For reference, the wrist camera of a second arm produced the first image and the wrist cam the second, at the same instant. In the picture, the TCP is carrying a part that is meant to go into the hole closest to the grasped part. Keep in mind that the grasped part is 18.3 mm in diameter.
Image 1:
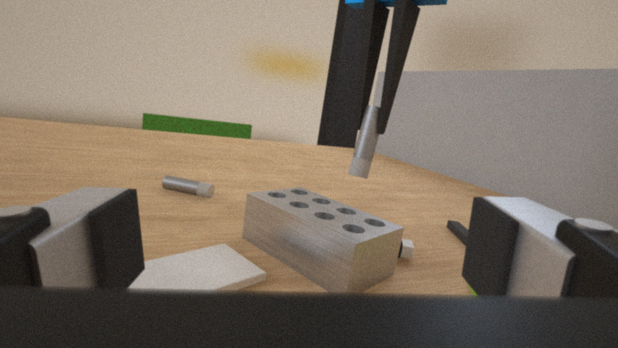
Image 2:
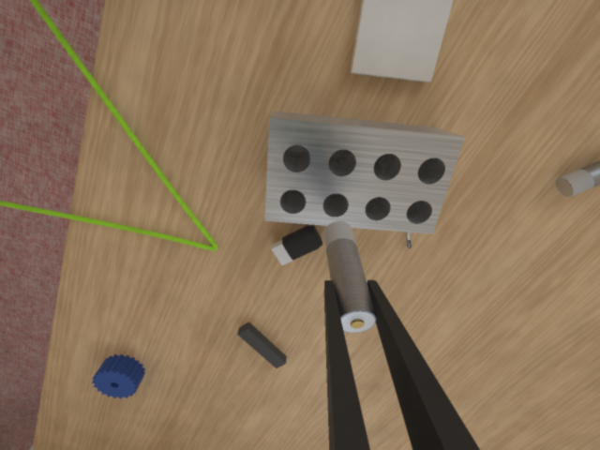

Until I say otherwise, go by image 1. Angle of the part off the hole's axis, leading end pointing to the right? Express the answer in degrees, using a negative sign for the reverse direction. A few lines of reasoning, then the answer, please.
Leading end at (357, 176)
50 mm back along its center line: (371, 124)
If it were straight, that would be at (367, 122)
The difference has a component of 4.6 px to the right
At about 1.11 px/mm, that's 4.6 / 1.11 = 4.1 mm
Its rear end leans asin(4.1 / 50) = 5° that way, so its leading end points to the left
Final answer: -5

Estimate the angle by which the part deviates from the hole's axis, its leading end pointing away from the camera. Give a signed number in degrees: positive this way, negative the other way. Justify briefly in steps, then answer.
If it were straight, the part would be seen about 79° from end-on
It's seen about 91° from end-on
Its rear end leans 91 - 79 = 12° further from the camera, so its leading end points nearer to the camera
Final answer: -12

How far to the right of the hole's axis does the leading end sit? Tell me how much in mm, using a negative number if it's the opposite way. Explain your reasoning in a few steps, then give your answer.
Leading end at (357, 176), hole at (346, 211)
Gap along the axis ≈ 33.8 mm
Pushed straight in, it lands at (351, 211)
Its miss has a component of 4.7 px to the right
Scale that way ≈ 1.07 px/mm
Offset = 4.7 / 1.07 = 4.4 mm
Final answer: 4.4

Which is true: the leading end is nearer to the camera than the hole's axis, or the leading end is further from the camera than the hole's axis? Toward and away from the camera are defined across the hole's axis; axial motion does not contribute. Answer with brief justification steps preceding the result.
Image 1: leading end at (357, 176), hole at (346, 211)
Image 2: leading end at (337, 232), hole at (335, 205)
Let g be the gap along the axis, d the offset away from image 1's camera, and s the offset to the right in image 1
s ≈ 4.4 mm
In image 1 it looks 33.1 mm out along the axis: 0.96 g + 0.29 d = 33.1
In image 2 it looks 16.5 mm out along the axis: 0.4 g + 0.91 d + 0.15 s = 16.5
Solving: g = 33.7 mm, d = 2.6 mm
Final answer: further
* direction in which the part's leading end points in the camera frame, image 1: [-0.26, 0.97, 0.01]
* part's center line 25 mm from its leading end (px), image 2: (343, 260)
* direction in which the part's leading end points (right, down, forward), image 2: [-0.04, -0.62, 0.78]
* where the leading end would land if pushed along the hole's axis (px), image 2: (331, 211)
